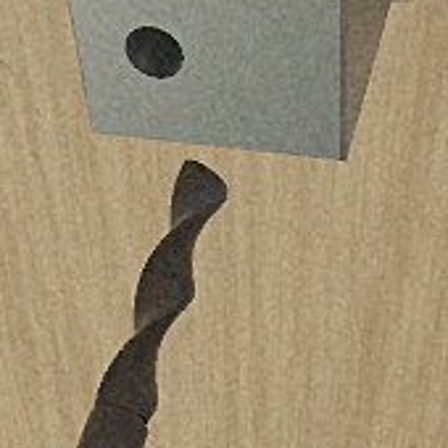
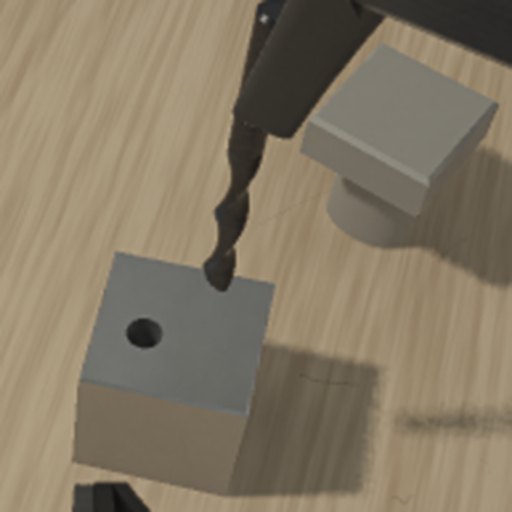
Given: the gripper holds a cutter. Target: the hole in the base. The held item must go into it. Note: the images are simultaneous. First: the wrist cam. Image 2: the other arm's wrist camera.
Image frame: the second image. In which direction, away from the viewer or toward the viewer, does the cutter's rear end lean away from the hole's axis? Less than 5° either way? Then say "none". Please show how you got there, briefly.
If it were straight, the cutter would be seen about 38° from end-on
It's seen about 39° from end-on
Its rear end leans 39 - 38 = 1° away from the viewer, so its leading end points toward the viewer
Final answer: none

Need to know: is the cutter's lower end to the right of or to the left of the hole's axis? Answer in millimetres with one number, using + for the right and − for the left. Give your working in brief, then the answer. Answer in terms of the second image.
Leading end at x=215, y=281, hole at x=144, y=333
Gap along the axis ≈ 19.2 mm
Pushed straight in, it lands at x=202, y=343
Its miss has a component of 58.9 px to the right
Scale that way ≈ 5.41 px/mm
Offset = 58.9 / 5.41 = 10.9 mm
Final answer: 10.9

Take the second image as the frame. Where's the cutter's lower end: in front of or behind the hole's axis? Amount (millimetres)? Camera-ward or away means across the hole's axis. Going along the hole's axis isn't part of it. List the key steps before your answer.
The second image: leading end at x=215, y=281, hole at x=144, y=333
The first image: leading end at x=206, y=177, hole at x=154, y=52
Let g be the gap along the axis, d the offset away from the second image's camera, and s the offset to the right in the second image
s ≈ 10.9 mm
In the second image it looks 10.6 mm out along the axis: 0.57 g + 0.82 d - 0.03 s = 10.6
In the first image it looks 8.8 mm out along the axis: 0.65 g - 0.67 d - 0.36 s = 8.8
Solving: g = 19.4 mm, d = -0.2 mm
Final answer: in front, 0.2 mm
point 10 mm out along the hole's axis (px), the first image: x=129, y=110
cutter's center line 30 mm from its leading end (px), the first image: x=128, y=396
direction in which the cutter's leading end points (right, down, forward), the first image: [0.22, -0.81, 0.54]
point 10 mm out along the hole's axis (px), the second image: x=149, y=301
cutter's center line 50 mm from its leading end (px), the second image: x=264, y=63
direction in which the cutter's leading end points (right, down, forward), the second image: [0.01, 0.50, 0.87]
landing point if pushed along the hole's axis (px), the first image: x=248, y=59

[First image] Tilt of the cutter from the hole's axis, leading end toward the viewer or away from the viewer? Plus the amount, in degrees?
away, 1°

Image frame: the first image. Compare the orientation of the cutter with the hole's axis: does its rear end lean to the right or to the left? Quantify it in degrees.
0°
